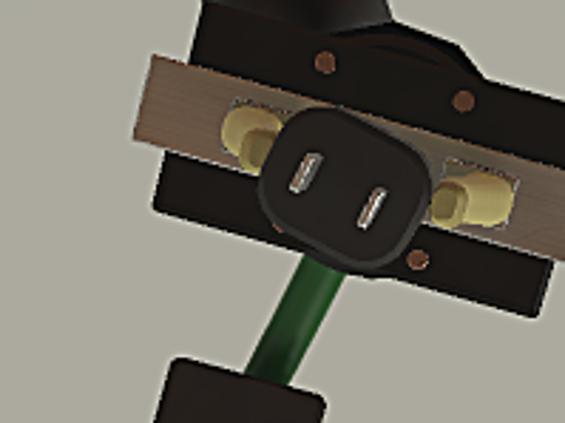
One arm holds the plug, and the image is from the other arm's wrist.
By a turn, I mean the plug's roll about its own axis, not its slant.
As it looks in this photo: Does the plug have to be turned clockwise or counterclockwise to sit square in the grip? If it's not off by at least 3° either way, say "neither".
counterclockwise
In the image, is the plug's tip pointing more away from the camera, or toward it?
toward
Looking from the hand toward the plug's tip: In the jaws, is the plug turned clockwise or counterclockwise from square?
counterclockwise
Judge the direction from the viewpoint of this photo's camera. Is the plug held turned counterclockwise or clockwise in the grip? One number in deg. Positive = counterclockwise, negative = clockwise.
-12
